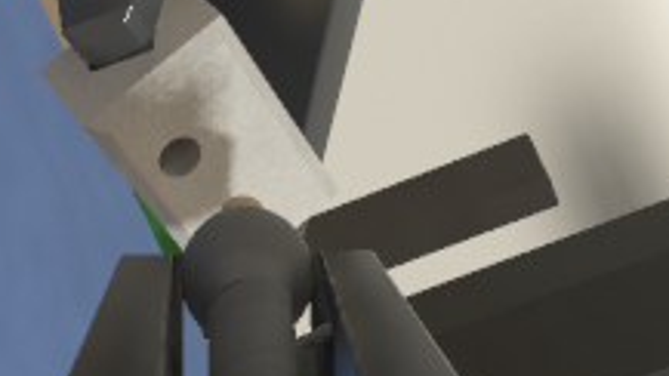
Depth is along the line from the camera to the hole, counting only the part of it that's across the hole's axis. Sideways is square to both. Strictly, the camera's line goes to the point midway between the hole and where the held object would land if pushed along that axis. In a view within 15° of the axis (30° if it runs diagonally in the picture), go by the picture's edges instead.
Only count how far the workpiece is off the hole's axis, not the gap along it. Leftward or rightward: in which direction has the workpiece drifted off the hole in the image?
Rightward

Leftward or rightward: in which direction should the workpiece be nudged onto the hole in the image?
Leftward

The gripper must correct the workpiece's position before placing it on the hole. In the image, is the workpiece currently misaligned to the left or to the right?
To the right

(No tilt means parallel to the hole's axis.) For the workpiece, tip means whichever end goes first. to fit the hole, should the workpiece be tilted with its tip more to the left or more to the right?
left

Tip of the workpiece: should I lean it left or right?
Left.

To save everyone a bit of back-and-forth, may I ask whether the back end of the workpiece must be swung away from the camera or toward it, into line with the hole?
Away

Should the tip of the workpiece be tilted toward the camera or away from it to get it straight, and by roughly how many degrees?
Toward the camera, 23°

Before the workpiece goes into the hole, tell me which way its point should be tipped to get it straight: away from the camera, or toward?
Toward

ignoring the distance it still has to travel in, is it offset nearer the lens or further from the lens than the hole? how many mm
further from the lens, 2.9 mm

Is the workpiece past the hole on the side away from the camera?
Yes

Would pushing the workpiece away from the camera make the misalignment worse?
Yes
